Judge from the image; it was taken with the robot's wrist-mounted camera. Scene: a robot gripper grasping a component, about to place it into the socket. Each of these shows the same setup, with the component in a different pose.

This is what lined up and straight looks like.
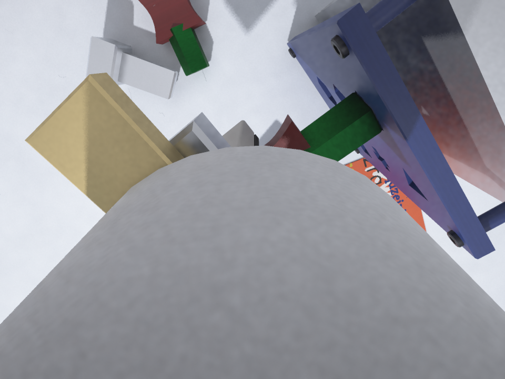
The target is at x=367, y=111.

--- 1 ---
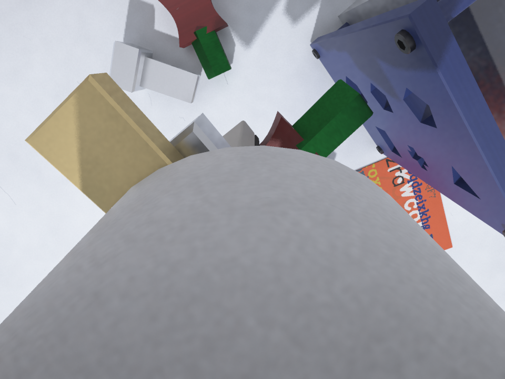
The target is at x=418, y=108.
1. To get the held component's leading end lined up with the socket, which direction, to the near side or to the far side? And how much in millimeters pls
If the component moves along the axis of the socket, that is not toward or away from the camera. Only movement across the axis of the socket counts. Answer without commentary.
1.7 mm to the far side

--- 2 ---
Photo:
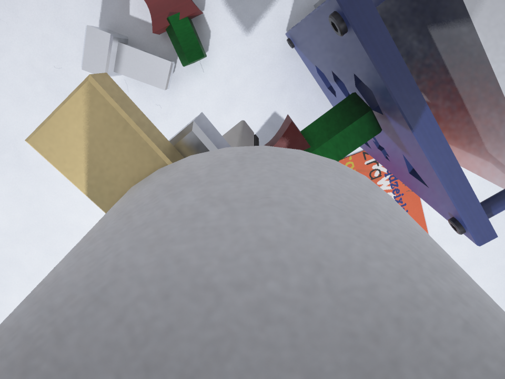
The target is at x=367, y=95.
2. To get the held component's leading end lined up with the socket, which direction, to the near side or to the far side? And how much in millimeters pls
1.8 mm to the near side

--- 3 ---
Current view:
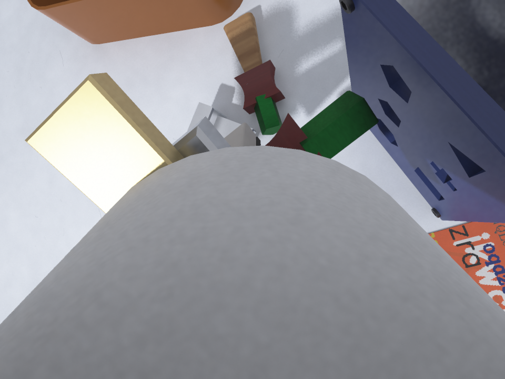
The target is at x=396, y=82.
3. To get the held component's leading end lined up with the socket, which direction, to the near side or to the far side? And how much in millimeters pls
1.6 mm to the near side

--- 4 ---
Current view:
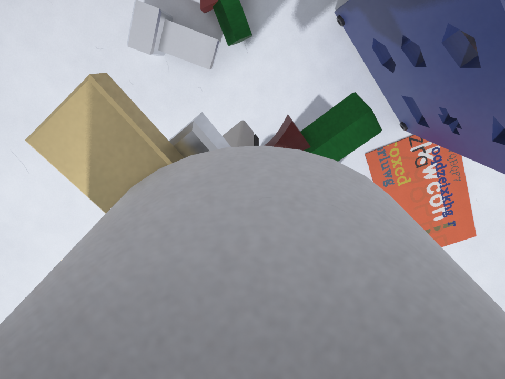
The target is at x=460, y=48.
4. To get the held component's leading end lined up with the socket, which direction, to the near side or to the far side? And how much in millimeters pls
2.2 mm to the near side

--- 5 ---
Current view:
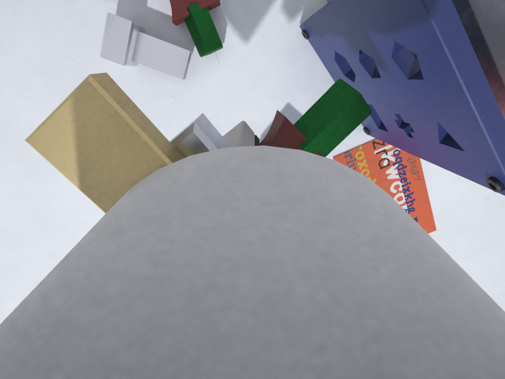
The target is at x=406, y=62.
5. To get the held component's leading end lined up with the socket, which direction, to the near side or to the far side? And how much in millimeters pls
4.0 mm to the far side

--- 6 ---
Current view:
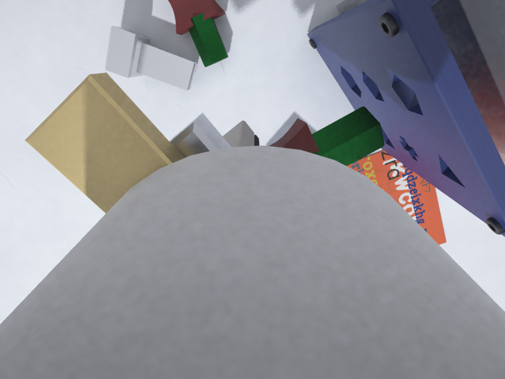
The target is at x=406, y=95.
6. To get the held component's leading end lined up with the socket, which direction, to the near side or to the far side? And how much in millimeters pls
5.8 mm to the near side

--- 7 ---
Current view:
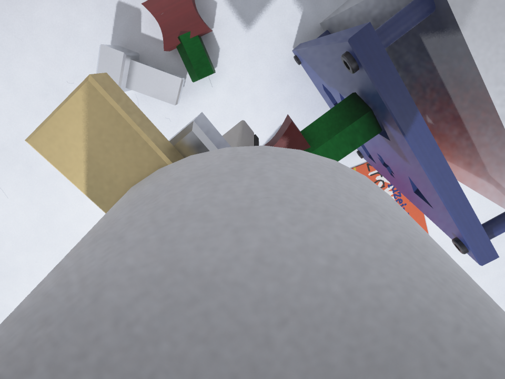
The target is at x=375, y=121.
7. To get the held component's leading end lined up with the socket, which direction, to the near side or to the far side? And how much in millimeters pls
2.8 mm to the far side
